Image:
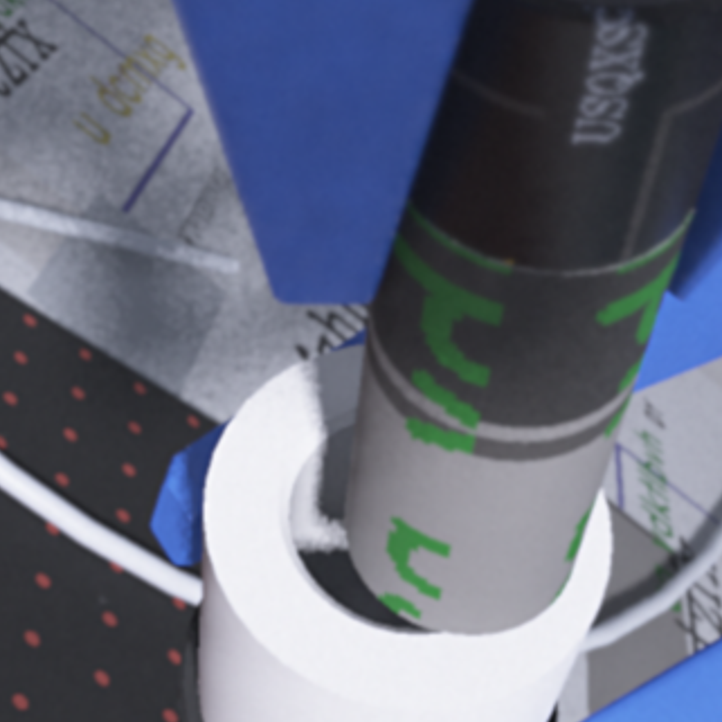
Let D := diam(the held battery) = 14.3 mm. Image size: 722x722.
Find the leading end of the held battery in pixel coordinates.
x=459, y=530
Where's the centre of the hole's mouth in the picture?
x=406, y=512
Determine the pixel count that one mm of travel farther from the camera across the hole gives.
14.2
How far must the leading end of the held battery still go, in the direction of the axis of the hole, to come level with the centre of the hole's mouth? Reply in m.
0.0004 m
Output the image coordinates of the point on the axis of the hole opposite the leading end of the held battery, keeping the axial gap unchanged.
x=407, y=509
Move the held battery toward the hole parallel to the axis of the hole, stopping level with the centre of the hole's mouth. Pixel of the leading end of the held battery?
x=459, y=533
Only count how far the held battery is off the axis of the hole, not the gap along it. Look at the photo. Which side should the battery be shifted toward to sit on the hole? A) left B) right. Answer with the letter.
A
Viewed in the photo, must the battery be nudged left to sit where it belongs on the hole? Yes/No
Yes
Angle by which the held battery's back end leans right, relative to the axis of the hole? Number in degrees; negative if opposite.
-2
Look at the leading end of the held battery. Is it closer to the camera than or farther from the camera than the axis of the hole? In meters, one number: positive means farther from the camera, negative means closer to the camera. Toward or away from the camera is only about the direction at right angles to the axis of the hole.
-0.0004
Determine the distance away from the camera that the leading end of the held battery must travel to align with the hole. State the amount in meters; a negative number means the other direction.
+0.0004
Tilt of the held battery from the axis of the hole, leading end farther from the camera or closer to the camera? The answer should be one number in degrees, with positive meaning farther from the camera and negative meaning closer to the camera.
-1
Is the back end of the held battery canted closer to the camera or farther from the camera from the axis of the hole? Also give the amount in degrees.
1° farther
